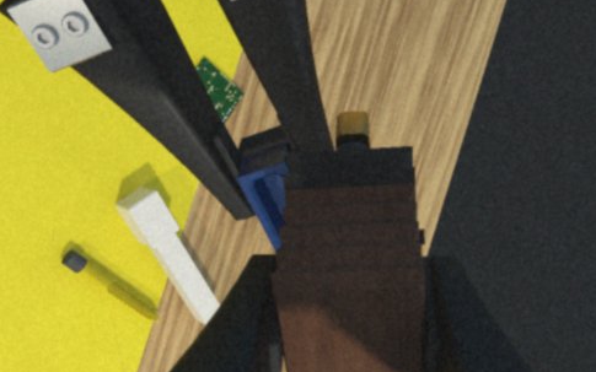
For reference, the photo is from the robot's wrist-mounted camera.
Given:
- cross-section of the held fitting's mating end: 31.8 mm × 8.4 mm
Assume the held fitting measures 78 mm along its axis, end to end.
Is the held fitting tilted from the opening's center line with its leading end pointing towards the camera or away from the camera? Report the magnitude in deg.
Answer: 0.0°
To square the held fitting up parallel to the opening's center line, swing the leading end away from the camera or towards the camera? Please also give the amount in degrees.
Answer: 0.0°
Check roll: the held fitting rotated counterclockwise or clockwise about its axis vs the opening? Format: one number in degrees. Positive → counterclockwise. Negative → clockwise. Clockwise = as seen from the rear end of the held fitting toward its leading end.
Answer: -16.6
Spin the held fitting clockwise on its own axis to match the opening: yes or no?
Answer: no
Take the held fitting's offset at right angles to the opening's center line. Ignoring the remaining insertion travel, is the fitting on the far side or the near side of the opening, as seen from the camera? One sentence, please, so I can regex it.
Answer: It is on the near side.
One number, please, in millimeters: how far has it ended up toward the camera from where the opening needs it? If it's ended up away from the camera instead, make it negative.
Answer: +22 mm
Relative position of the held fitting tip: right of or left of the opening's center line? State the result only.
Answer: right
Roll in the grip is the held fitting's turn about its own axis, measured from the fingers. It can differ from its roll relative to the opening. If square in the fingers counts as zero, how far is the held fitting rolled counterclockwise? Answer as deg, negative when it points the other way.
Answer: +4.3
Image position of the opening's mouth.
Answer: (287, 224)
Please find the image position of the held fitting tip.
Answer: (356, 163)
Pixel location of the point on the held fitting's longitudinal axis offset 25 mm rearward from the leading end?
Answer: (355, 210)
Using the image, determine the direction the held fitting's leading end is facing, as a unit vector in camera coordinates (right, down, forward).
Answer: [0.01, -0.59, 0.81]
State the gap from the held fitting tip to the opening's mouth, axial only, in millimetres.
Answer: 1
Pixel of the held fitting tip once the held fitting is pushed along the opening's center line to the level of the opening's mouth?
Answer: (356, 162)
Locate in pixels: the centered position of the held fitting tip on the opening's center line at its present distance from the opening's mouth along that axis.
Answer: (287, 226)
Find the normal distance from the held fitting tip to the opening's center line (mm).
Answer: 29
